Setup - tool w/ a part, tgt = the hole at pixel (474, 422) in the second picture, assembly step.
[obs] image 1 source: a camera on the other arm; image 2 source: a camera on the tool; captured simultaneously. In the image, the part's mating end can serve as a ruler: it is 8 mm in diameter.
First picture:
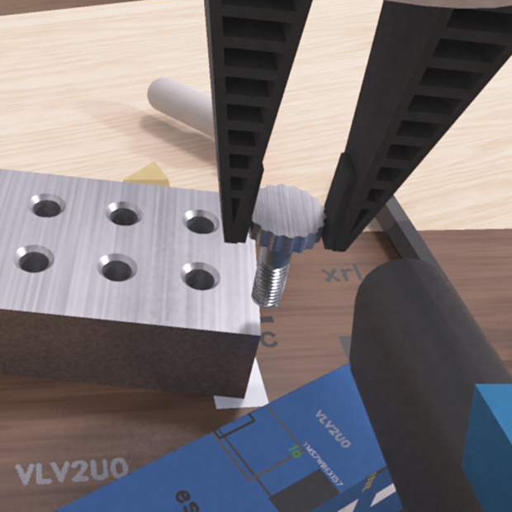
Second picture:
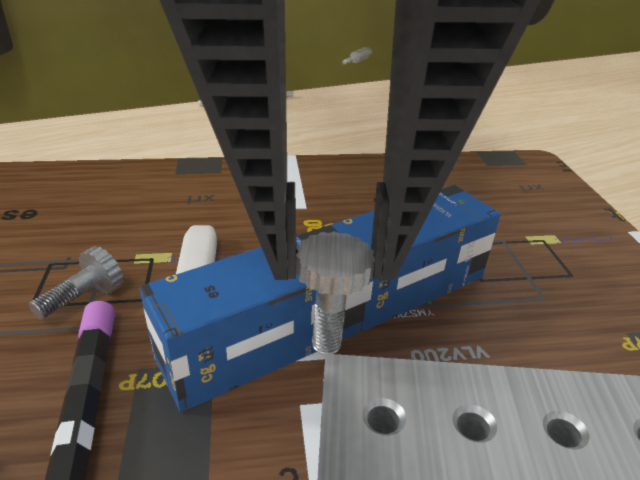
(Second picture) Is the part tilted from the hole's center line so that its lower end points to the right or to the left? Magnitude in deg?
1° left

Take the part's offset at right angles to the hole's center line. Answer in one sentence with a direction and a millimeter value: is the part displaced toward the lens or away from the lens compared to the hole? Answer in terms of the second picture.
It is displaced 6.1 mm away from the lens.

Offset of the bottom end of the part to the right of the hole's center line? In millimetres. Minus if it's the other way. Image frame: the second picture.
-41.9

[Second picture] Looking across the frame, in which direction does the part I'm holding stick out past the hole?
To the left.

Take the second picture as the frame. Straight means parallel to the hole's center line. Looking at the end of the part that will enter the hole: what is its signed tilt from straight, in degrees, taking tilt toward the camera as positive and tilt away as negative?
2°

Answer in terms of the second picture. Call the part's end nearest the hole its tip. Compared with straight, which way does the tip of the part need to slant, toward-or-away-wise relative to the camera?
Away from the camera
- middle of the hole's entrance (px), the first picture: (117, 267)
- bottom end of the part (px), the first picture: (265, 297)
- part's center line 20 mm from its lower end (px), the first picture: (278, 242)
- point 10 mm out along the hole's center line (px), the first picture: (119, 240)
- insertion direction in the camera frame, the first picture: [-0.10, 0.77, 0.63]
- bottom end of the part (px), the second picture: (326, 344)
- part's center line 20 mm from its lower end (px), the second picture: (332, 287)
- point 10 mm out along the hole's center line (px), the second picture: (483, 398)
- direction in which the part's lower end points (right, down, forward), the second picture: [-0.07, 0.83, 0.56]
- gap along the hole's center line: 9.1 mm
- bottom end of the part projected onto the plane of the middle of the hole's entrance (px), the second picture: (324, 366)
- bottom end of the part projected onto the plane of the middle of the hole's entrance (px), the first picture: (259, 321)
